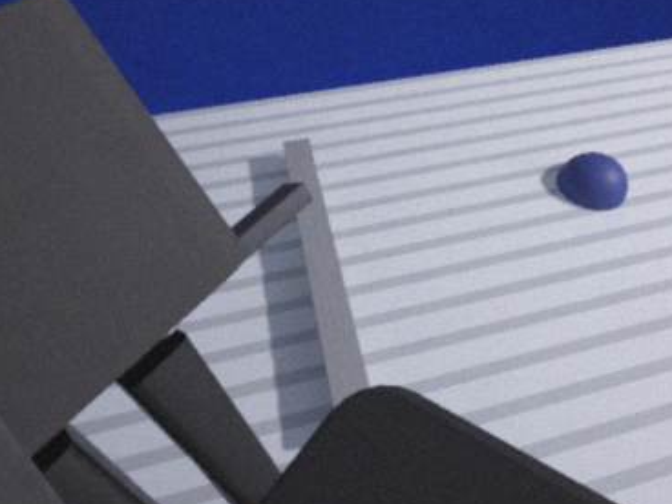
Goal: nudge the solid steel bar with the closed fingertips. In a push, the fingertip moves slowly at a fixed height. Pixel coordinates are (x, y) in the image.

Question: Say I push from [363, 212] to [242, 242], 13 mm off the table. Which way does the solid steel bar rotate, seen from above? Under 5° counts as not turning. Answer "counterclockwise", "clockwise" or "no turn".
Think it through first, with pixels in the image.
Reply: In the image, it goes mostly left.
The center of mass is at [321, 261]. Projected to the push's height, it's at [320, 257].
The push's line passes above the center of mass.
Pushing left, above the center of mass, turns it counterclockwise.
Answer: counterclockwise
